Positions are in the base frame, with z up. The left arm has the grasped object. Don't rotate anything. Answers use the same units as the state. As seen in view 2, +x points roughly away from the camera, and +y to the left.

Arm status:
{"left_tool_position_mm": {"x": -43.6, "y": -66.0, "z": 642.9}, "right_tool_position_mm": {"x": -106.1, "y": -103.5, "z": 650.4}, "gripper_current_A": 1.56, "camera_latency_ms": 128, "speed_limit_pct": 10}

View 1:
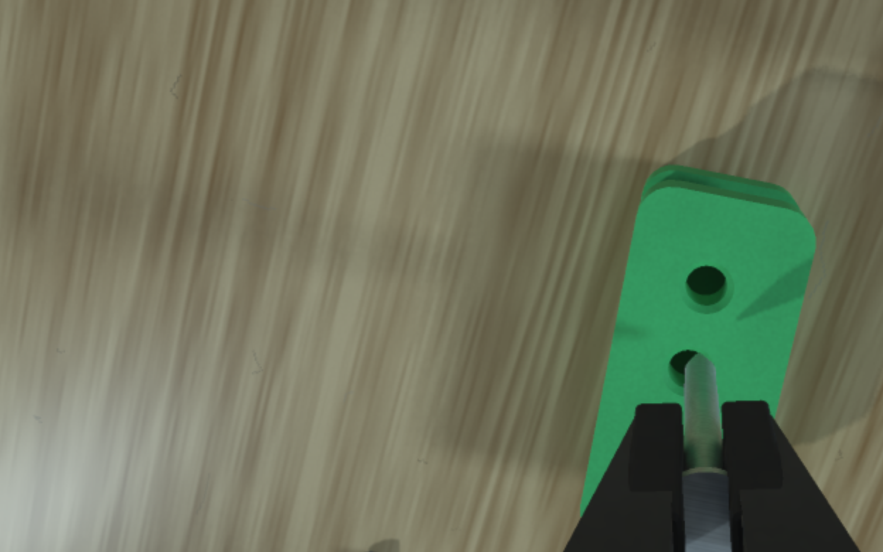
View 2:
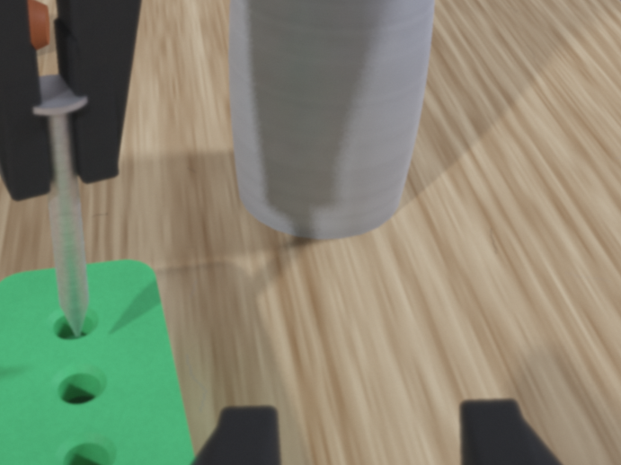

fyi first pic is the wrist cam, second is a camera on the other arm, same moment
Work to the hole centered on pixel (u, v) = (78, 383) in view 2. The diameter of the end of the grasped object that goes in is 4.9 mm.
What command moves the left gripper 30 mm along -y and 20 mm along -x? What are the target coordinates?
{"x": -63.6, "y": -96.0, "z": 642.9}
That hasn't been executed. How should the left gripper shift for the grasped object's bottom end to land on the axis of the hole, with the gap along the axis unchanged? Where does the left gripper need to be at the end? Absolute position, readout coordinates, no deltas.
{"x": -49.4, "y": -66.2, "z": 642.9}
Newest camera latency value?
128 ms
